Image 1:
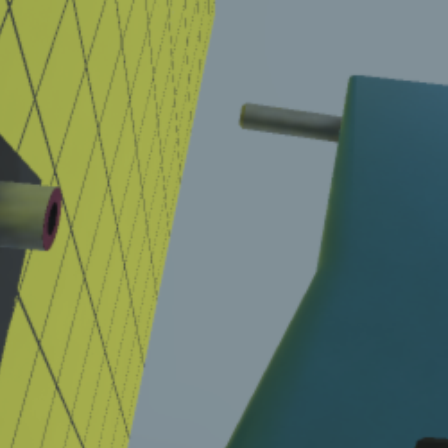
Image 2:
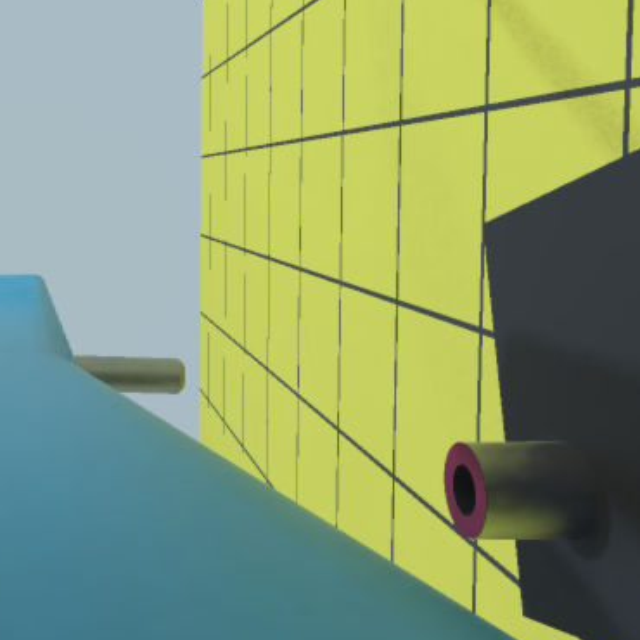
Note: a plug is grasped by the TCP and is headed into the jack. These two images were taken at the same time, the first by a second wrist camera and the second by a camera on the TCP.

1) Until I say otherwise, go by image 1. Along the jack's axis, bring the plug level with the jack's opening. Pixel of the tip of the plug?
(96, 99)
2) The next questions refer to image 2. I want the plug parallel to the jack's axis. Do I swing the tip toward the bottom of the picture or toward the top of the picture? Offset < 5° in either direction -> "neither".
neither
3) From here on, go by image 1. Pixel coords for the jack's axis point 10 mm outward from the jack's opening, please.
(129, 226)
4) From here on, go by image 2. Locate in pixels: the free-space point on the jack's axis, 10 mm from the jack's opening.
(351, 490)
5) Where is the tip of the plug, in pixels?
(183, 376)
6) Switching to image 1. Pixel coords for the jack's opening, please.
(52, 218)
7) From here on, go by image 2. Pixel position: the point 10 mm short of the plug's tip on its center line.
(94, 373)
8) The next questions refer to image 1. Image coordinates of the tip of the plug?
(240, 115)
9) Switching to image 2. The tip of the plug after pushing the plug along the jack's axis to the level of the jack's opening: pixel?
(375, 375)
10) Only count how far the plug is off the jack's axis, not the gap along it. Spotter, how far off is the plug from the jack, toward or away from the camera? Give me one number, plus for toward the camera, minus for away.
-20.3 mm
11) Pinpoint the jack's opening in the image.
(464, 489)
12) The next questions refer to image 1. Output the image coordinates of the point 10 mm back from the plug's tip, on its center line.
(305, 124)
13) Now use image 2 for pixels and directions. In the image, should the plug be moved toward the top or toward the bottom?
Bottom
